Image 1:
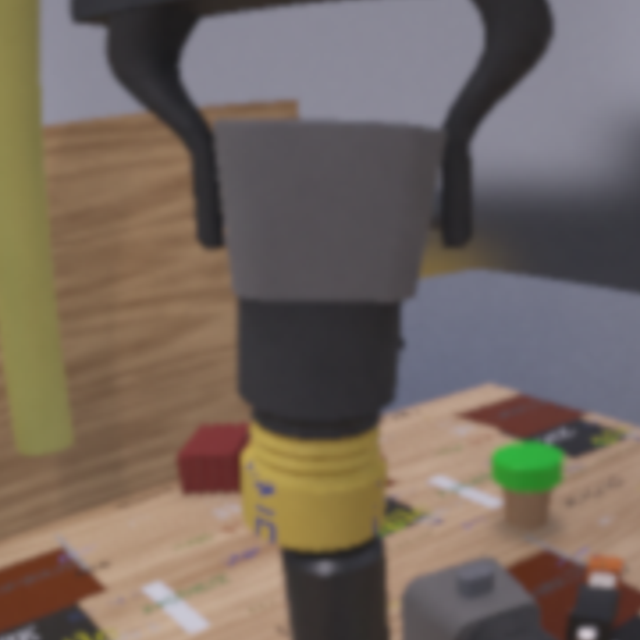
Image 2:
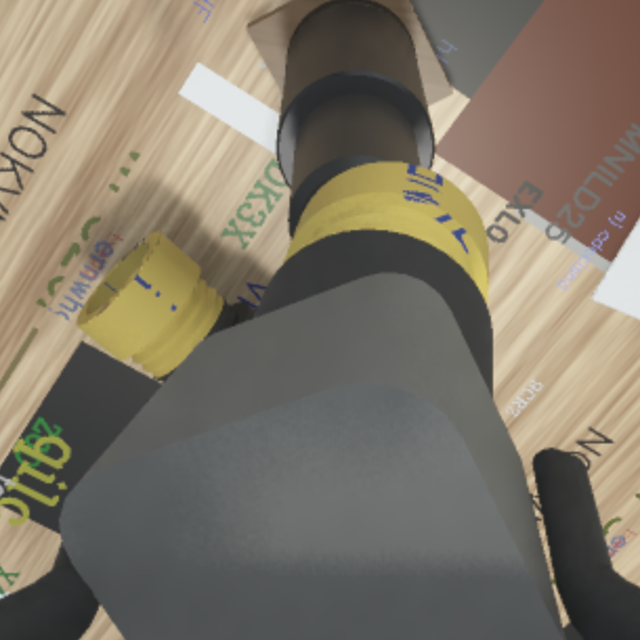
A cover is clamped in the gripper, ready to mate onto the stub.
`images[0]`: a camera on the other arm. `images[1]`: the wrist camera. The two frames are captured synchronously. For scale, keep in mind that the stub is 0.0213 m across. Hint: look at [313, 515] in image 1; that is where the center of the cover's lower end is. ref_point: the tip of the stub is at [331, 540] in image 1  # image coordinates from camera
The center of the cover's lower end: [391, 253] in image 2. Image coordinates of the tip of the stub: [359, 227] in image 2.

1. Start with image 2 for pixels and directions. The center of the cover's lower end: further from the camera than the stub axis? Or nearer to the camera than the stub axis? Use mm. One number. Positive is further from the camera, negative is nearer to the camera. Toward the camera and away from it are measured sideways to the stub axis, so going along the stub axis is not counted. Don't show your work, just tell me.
+2.9

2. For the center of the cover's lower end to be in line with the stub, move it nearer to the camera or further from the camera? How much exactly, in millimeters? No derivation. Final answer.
2.9 mm nearer

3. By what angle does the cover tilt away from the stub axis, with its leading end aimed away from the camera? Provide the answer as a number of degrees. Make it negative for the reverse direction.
+1

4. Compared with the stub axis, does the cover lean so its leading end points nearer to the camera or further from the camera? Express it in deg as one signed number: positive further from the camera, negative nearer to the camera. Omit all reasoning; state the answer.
+1

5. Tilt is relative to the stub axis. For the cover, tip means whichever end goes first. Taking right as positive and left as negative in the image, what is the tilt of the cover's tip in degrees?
7°

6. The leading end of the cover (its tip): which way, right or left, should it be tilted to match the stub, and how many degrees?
Left, 7°
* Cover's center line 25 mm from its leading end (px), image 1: [316, 397]
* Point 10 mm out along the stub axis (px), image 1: [327, 493]
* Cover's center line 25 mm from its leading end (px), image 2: [375, 333]
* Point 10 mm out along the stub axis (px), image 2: [360, 255]
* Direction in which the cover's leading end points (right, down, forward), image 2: [0.11, -0.46, 0.88]
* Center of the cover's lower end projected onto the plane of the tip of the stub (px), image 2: [390, 242]
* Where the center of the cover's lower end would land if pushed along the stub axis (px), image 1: [314, 532]

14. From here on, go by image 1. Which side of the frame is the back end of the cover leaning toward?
Right

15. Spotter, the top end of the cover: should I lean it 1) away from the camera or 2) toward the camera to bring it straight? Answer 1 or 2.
1

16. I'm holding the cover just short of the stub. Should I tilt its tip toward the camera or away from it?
Toward the camera.
